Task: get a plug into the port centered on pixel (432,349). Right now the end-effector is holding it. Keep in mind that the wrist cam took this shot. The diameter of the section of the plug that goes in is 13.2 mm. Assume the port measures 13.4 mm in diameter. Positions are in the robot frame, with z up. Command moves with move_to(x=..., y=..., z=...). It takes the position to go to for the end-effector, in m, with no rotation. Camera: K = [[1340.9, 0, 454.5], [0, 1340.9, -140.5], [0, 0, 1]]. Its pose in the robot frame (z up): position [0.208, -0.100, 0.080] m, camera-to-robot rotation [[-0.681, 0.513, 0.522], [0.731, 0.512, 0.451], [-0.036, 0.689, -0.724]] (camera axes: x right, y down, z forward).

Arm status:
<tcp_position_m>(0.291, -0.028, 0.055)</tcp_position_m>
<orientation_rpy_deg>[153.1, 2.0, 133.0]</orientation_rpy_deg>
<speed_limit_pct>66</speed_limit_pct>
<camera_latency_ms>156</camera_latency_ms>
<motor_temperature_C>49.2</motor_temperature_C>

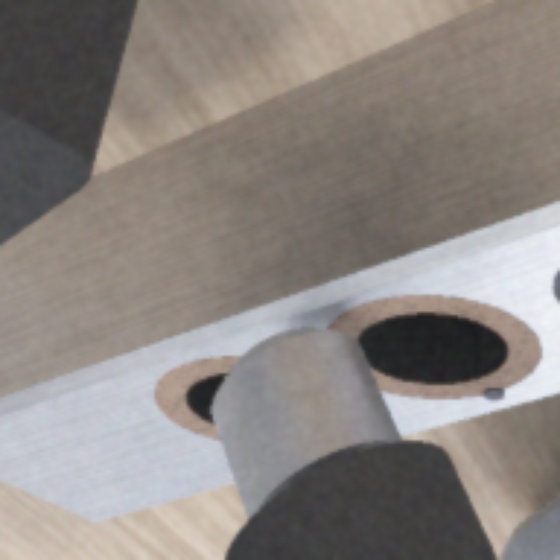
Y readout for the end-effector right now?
-0.028 m
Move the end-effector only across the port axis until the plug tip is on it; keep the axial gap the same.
move_to(x=0.285, y=-0.017, z=0.055)
